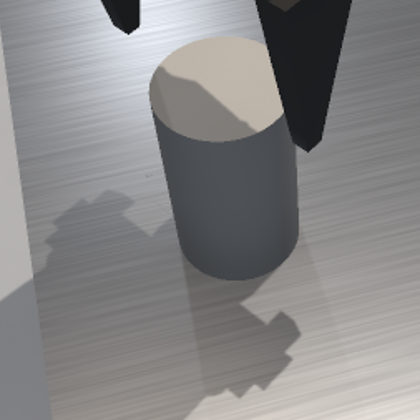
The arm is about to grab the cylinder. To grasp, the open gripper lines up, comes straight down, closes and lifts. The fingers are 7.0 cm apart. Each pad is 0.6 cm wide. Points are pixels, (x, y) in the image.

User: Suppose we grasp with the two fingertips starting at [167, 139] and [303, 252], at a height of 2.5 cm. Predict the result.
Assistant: It's held firmly, and lifts cleanly.
